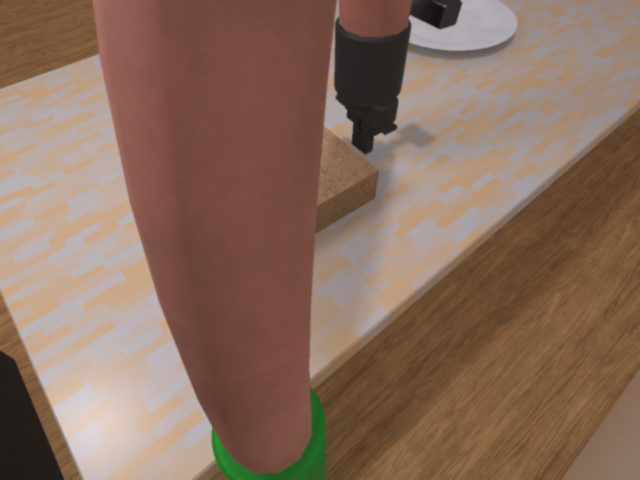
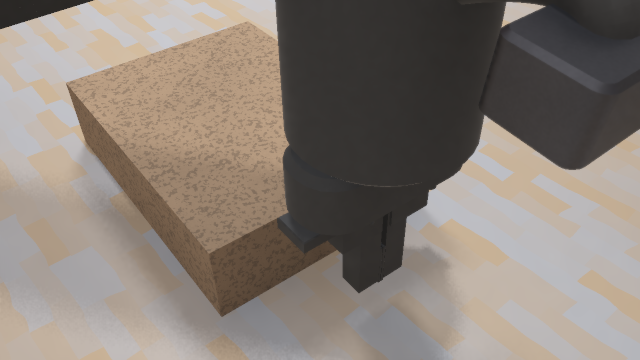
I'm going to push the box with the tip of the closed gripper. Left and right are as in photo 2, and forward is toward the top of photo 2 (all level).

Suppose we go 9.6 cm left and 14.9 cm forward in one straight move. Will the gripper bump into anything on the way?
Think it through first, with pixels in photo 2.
Path of the gripper's tip: (372, 273) to (213, 103)
Height above the table: 1.6 cm to 1.6 cm
After 2.8 cm, a finger hits the box at (300, 204).
Answer: Yes.
